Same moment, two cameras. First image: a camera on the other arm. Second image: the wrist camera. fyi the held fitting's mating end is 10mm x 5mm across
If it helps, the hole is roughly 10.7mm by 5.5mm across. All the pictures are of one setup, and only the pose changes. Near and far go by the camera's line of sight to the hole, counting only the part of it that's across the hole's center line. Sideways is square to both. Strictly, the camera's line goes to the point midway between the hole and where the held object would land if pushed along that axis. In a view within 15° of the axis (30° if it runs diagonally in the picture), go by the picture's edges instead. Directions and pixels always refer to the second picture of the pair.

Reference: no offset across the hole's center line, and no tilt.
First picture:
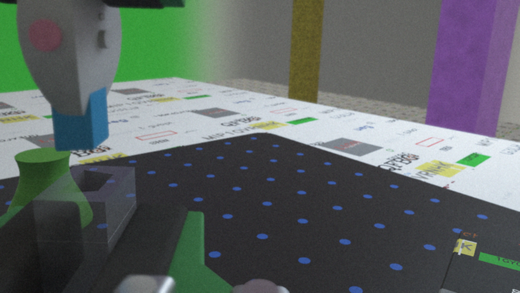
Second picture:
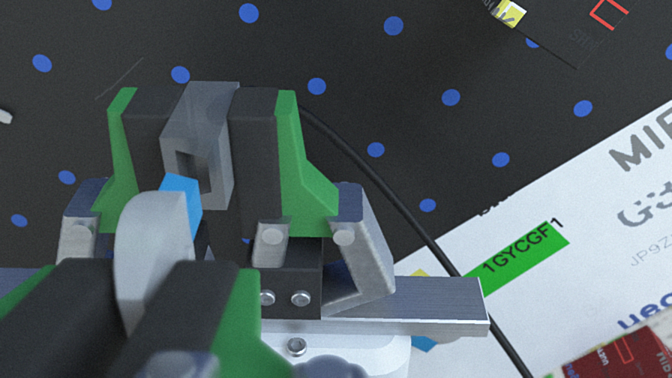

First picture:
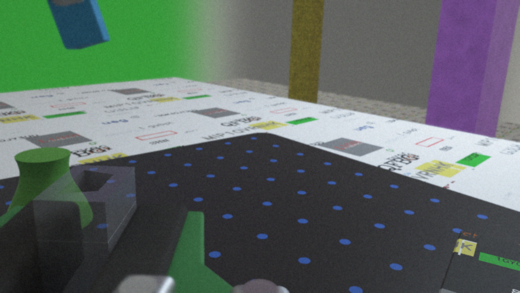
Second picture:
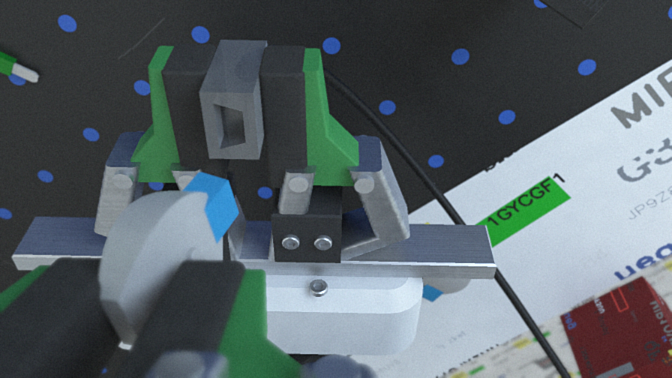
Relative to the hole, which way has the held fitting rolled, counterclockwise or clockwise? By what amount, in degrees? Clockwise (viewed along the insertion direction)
counterclockwise, 11.4°

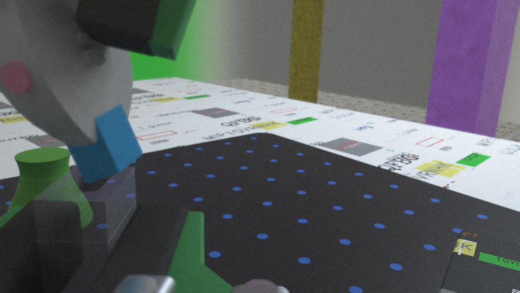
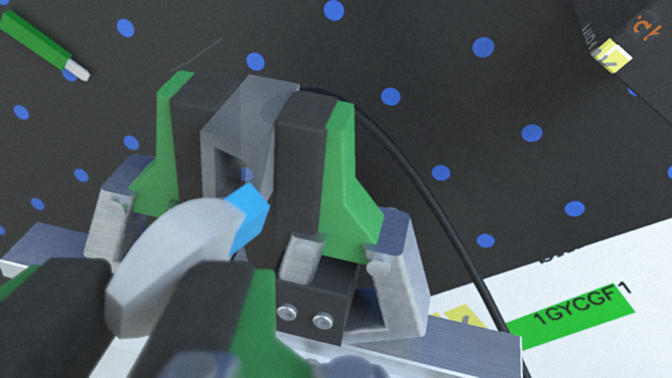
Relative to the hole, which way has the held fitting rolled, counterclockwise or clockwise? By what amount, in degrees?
clockwise, 15.6°
